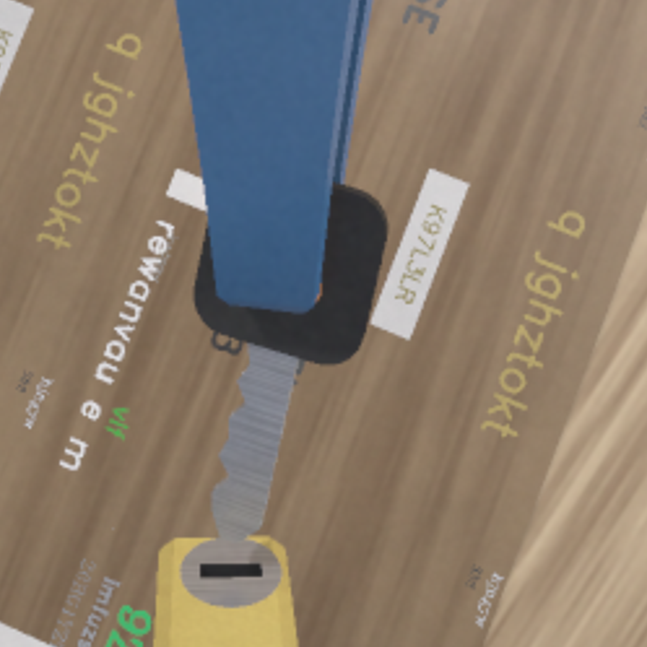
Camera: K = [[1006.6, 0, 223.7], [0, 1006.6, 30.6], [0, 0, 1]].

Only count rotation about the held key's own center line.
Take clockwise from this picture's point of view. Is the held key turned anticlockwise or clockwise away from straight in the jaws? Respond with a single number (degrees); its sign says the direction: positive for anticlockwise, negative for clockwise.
-1
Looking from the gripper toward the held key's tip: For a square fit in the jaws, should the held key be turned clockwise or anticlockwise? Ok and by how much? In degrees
1 degree anticlockwise
